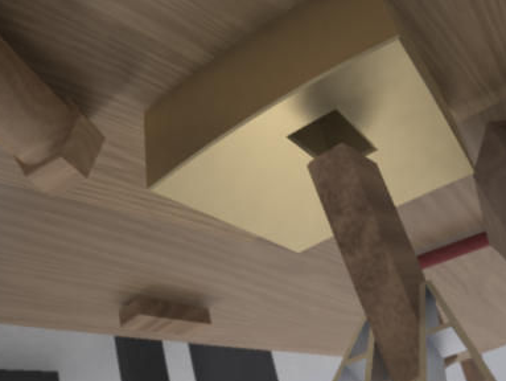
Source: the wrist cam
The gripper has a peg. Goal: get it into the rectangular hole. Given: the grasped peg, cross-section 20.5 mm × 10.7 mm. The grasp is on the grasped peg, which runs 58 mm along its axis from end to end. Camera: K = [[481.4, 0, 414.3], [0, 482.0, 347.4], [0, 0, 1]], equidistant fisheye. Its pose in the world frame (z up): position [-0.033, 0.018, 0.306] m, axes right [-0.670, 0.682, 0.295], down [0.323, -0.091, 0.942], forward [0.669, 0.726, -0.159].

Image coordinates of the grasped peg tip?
(342, 160)
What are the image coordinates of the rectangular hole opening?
(334, 143)
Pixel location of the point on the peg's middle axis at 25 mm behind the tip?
(378, 247)
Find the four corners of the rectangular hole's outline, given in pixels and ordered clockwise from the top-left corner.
(290, 136), (336, 111), (374, 149), (333, 170)
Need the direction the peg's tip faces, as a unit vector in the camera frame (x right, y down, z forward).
[-0.38, -0.93, 0.00]
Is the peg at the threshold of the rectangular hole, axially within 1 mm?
no
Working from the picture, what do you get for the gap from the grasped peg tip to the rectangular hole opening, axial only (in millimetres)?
8.3
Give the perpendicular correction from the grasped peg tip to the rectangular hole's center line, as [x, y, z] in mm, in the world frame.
[2.6, 1.8, 0.0]
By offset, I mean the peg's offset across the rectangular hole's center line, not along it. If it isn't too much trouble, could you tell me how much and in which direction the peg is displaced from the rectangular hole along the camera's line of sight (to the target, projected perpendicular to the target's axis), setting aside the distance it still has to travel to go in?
3.1 mm toward the camera
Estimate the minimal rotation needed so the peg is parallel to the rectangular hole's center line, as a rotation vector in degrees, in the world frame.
[10, -3, 0]
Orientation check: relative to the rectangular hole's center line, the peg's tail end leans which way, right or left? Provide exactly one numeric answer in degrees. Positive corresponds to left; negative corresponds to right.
-5.1
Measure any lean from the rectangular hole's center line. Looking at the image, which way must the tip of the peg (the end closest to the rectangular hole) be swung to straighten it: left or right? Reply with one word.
right
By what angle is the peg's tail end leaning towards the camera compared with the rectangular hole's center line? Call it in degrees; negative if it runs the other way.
-9.1
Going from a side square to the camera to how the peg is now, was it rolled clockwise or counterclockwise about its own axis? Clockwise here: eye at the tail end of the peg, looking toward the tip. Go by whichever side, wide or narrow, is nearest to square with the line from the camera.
counterclockwise
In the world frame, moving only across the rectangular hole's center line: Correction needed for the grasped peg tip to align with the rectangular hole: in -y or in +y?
+y
